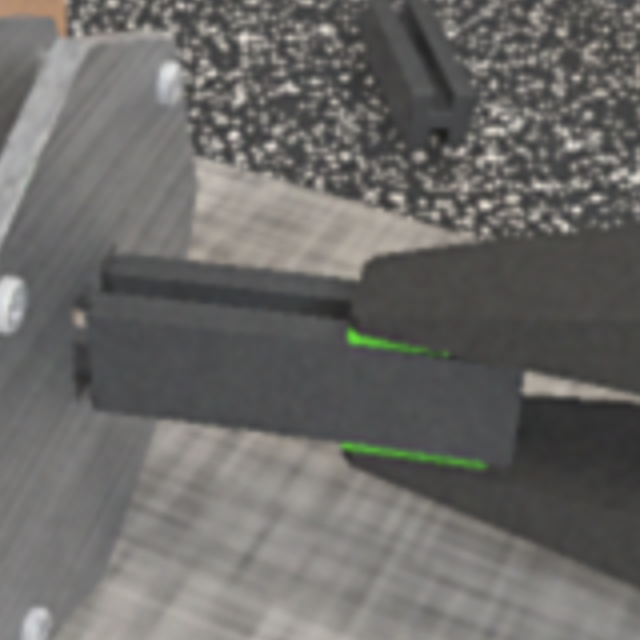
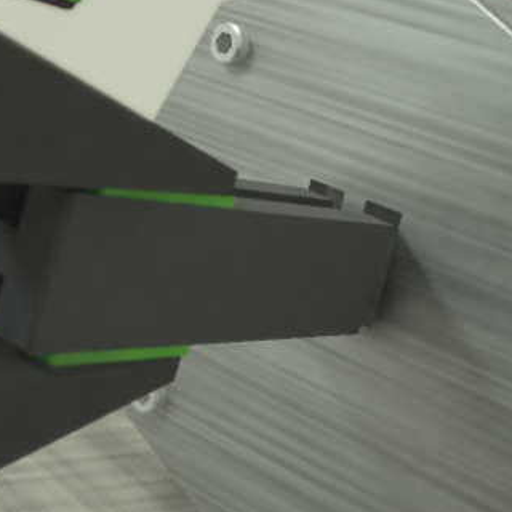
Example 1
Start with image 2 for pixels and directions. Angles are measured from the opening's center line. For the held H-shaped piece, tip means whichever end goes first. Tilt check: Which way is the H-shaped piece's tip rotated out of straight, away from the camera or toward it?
The tip is rotated 5° away from the camera.

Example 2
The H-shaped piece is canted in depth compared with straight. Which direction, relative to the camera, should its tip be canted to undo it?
Toward the camera

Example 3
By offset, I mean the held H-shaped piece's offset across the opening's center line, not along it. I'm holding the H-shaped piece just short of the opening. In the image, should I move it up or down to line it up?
up

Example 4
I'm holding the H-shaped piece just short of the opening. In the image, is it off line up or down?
down

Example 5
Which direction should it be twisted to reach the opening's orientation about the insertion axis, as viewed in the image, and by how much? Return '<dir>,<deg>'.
counterclockwise,2

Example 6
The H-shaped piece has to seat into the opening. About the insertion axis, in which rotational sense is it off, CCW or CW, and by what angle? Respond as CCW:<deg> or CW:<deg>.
CW:2

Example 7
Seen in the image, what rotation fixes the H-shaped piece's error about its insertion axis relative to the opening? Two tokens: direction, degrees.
anticlockwise 2
